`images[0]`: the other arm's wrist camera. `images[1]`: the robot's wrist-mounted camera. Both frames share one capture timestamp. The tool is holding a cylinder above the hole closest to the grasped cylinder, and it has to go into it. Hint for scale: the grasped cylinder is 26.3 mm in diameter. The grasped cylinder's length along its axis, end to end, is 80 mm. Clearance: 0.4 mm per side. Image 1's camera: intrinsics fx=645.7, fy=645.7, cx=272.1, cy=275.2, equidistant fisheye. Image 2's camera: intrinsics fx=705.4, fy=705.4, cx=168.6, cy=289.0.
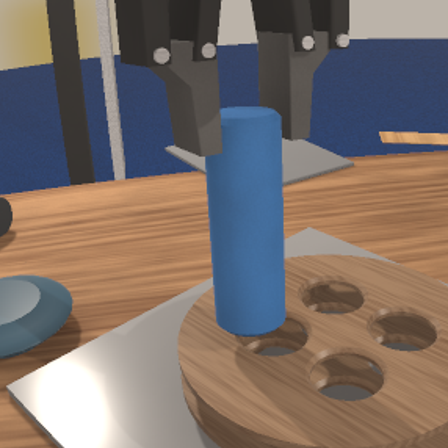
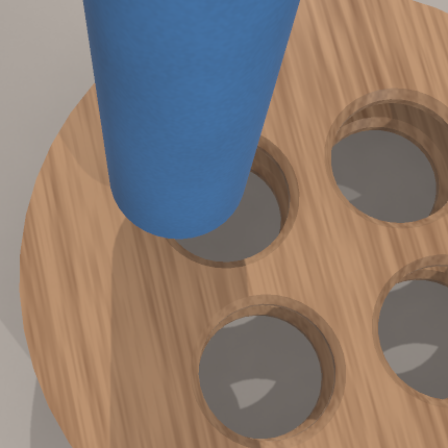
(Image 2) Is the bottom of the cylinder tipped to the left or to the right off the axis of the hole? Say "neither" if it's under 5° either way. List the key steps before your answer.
Bottom at (177, 179)
30 mm back along its center line: (183, 96)
If it were straight, that would be at (172, 114)
The difference has a component of 9.8 px to the right
At about 6.49 px/mm, that's 9.8 / 6.49 = 1.5 mm
Its tail end leans asin(1.5 / 30) = 3° that way, so its bottom points to the left
=> neither
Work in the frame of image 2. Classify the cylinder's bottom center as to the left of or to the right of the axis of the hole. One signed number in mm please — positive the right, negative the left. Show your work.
Bottom at (177, 179), hole at (224, 195)
Gap along the axis ≈ 8.3 mm
Pushed straight in, it lands at (178, 192)
Its miss has a component of 46.7 px to the left
Scale that way ≈ 4.84 px/mm
Offset = 46.7 / 4.84 = 9.6 mm
=> -9.6
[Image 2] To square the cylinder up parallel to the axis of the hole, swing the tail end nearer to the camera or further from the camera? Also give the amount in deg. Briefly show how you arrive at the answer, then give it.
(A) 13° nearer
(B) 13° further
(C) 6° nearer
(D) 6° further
If it were straight, the cylinder would be seen about 19° from end-on
It's seen about 25° from end-on
Its tail end leans 25 - 19 = 6° further from the camera, so its bottom points nearer to the camera
=> C
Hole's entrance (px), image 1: (273, 331)
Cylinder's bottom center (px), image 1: (251, 321)
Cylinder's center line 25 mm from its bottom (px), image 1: (248, 261)
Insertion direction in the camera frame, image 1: [0.02, 0.85, 0.52]
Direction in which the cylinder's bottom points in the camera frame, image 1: [0.03, 0.91, 0.42]
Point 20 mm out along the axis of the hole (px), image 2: (229, 160)
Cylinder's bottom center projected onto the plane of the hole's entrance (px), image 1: (251, 339)
